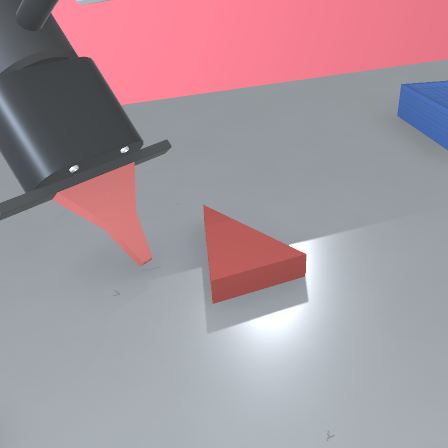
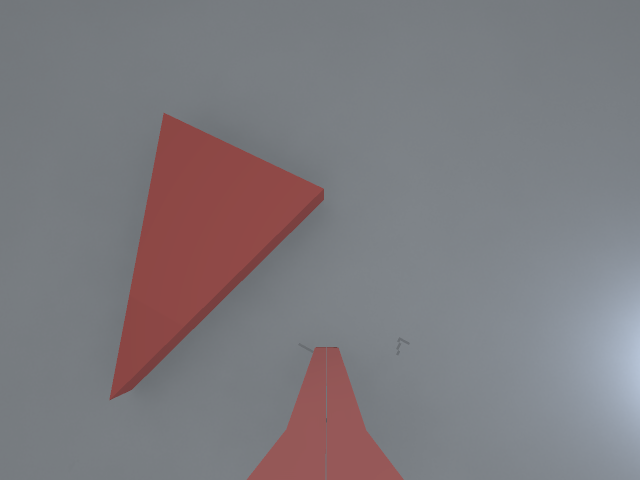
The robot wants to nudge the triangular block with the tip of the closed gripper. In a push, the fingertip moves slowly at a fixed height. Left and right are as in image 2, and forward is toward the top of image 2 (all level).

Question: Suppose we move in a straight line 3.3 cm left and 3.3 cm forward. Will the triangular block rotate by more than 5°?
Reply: No
